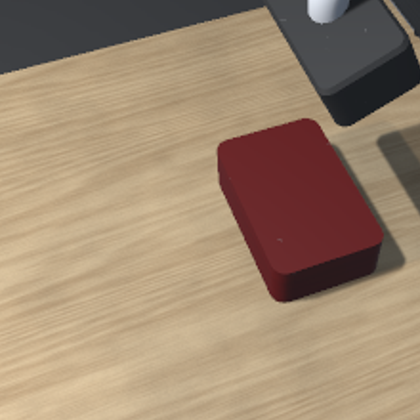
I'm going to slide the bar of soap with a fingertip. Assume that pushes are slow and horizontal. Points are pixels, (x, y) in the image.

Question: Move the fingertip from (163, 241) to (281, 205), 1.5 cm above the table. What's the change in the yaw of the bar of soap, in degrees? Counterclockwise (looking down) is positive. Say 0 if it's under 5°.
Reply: 0
